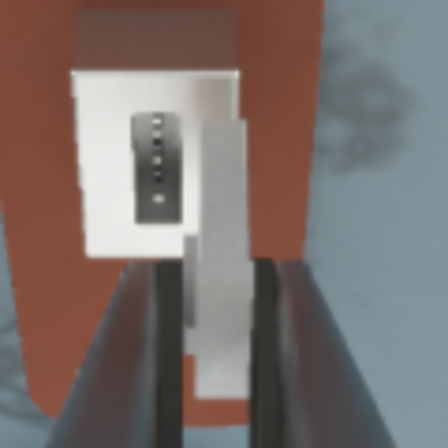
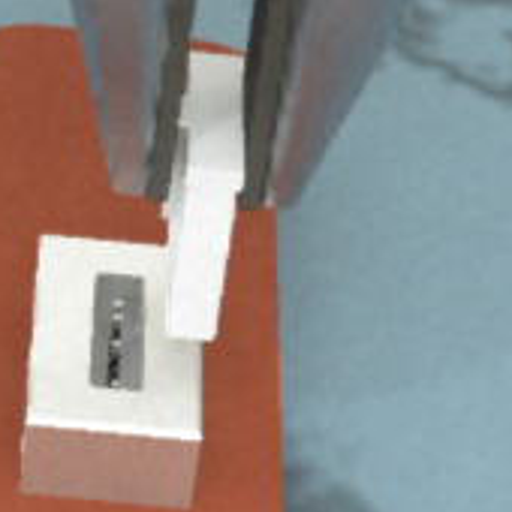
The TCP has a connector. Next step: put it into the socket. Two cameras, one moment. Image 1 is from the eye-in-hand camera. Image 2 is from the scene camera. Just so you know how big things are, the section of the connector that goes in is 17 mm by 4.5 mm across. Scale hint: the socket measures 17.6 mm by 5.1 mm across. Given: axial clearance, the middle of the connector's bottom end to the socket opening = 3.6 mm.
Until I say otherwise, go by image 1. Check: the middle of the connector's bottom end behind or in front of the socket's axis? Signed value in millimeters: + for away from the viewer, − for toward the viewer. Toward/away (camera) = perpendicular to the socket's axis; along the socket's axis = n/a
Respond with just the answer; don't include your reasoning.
-3

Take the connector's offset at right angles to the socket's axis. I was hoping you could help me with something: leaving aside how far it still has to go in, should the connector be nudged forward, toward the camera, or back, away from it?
back

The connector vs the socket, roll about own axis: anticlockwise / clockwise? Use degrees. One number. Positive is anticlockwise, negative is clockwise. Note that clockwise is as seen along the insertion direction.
-0.2

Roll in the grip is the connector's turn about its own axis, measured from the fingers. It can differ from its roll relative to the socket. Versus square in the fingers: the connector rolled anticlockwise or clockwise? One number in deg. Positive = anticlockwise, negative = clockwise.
0.0

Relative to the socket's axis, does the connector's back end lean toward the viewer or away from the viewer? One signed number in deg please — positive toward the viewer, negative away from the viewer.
0.0
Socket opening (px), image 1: (157, 171)
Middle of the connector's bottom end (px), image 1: (220, 176)
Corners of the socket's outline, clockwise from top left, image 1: (129, 112), (181, 112), (182, 226), (135, 226)
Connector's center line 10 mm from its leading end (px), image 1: (222, 256)
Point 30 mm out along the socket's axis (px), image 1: (153, 422)
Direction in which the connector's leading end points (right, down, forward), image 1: [0.00, -0.77, 0.64]
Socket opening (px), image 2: (118, 330)
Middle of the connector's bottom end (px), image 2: (190, 284)
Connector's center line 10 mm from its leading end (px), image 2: (203, 198)
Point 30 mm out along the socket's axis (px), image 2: (153, 65)
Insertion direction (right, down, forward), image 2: [-0.07, 0.77, 0.63]
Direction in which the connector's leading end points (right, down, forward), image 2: [-0.07, 0.77, 0.63]
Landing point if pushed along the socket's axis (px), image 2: (185, 314)
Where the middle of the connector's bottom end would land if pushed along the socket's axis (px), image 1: (220, 149)

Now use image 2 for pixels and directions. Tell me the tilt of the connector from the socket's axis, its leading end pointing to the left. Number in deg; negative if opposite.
0.0
